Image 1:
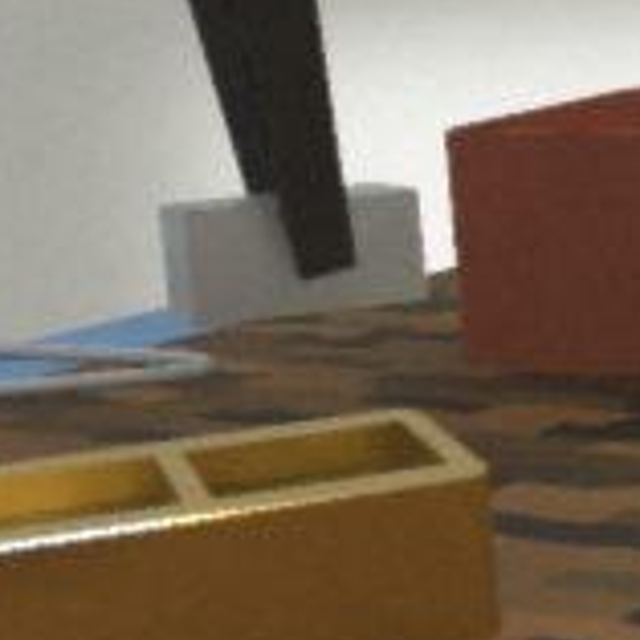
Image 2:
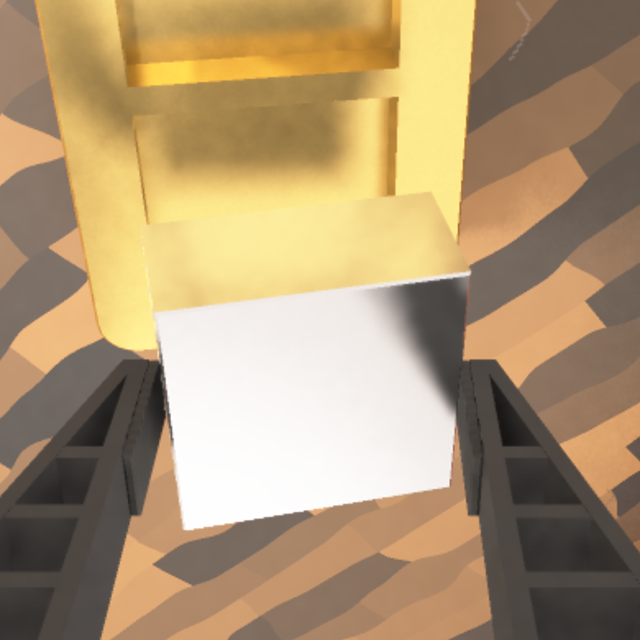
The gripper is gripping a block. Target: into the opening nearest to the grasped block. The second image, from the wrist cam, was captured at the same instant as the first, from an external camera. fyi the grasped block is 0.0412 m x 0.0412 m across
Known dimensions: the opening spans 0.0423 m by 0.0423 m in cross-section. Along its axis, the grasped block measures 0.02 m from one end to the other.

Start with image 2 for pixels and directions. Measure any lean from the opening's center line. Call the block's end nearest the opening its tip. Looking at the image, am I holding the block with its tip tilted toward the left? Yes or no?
Yes
